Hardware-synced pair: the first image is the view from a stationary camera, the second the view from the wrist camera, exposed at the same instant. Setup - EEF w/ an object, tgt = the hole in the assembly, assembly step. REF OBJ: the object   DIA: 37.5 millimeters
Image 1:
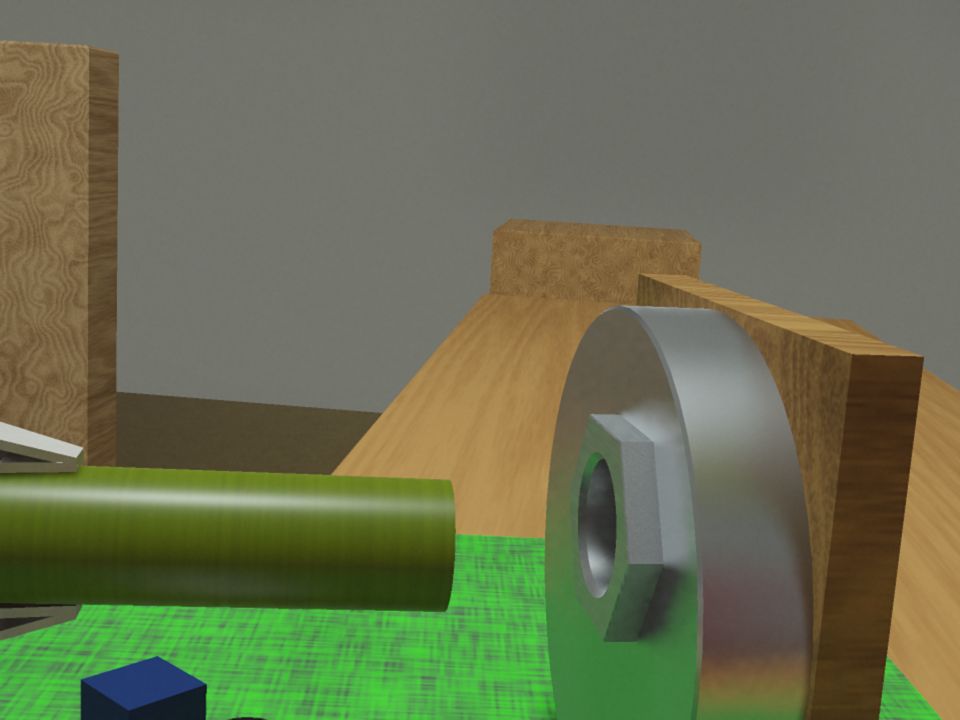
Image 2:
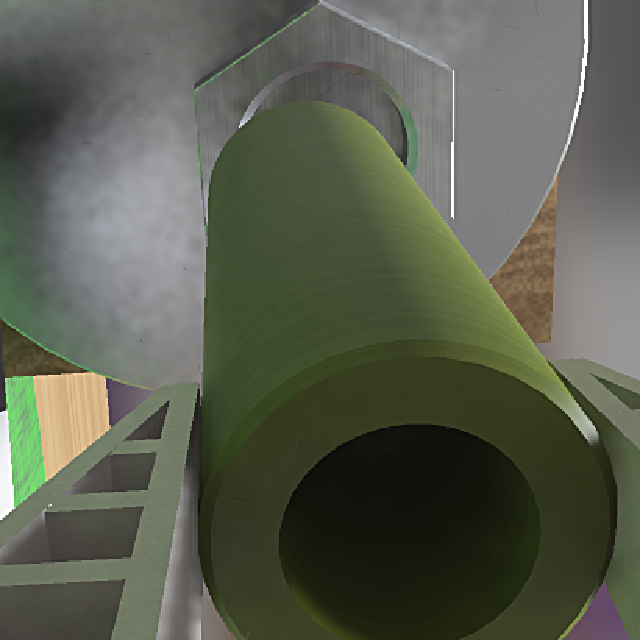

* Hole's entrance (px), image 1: [596, 524]
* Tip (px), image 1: [446, 545]
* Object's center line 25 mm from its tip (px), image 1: [358, 542]
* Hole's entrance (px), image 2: [326, 155]
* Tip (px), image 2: [305, 199]
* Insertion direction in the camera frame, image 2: [0.01, -0.40, 0.92]
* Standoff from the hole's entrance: 43 mm
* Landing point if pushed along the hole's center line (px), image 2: [294, 150]
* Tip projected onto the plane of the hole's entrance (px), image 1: [592, 545]
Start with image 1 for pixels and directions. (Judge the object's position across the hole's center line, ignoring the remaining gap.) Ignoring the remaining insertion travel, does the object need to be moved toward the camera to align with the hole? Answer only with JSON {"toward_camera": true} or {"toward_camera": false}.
{"toward_camera": true}
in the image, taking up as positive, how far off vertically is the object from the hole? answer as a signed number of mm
-6 mm
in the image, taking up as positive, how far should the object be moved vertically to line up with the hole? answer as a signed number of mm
+6 mm
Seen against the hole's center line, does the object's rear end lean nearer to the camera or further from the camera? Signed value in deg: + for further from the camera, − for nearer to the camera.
1
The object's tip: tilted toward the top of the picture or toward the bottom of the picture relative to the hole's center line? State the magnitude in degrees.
Down, 1 degree
